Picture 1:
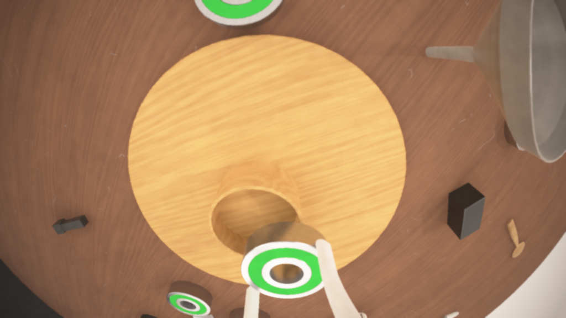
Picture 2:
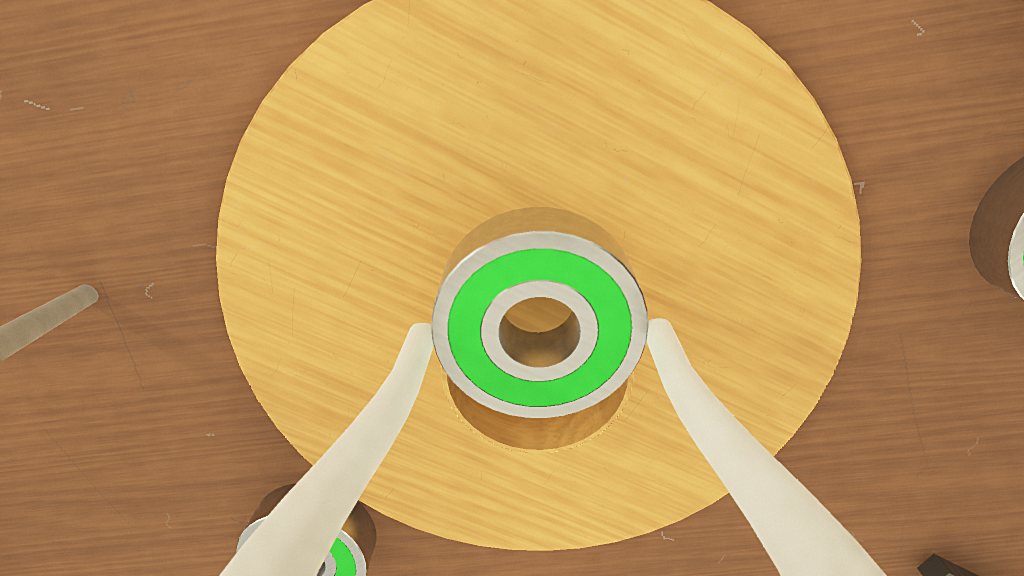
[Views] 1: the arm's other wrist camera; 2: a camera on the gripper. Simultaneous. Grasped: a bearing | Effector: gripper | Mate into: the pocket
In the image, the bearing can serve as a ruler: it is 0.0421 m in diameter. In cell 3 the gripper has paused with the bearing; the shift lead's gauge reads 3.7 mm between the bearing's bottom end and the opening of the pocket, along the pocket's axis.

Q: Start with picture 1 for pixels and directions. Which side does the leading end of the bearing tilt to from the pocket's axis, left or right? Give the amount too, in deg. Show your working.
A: Leading end at [287, 253]
10 mm back along its center line: [286, 268]
If it were straight, that would be at [287, 268]
The difference has a component of 1.3 px left
At about 2.14 px/mm, that's 1.3 / 2.14 = 0.6 mm
Its rear end leans asin(0.6 / 10) = 3° that way, so its leading end points right
=> right, 3°
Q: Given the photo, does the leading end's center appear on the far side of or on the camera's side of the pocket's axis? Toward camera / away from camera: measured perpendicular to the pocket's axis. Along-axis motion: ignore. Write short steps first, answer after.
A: Picture 1: leading end at [287, 253], pocket at [255, 227]
Picture 2: leading end at [537, 300], pocket at [537, 376]
Let g be the gap along the axis, d the offset away from picture 1's camera, and s the offset to the right in picture 1
s ≈ 16.0 mm
In picture 1 it looks 11.7 mm out along the axis: 0.66 g + 0.75 d - 0.08 s = 11.7
In picture 2 it looks -16.1 mm out along the axis: 0.53 g - 0.55 d - 0.64 s = -16.1
Solving: g = 3.6 mm, d = 14.1 mm
=> far side
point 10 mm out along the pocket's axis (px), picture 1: [253, 241]
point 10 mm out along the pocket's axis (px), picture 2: [537, 400]
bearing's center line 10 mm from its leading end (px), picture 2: [538, 323]
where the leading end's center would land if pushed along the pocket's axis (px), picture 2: [537, 293]
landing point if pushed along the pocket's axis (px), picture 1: [286, 248]
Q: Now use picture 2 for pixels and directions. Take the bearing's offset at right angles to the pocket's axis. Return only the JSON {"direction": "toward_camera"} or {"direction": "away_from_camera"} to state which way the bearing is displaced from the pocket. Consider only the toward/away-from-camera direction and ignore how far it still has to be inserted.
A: {"direction": "toward_camera"}
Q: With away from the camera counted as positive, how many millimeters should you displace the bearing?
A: 21.3 mm
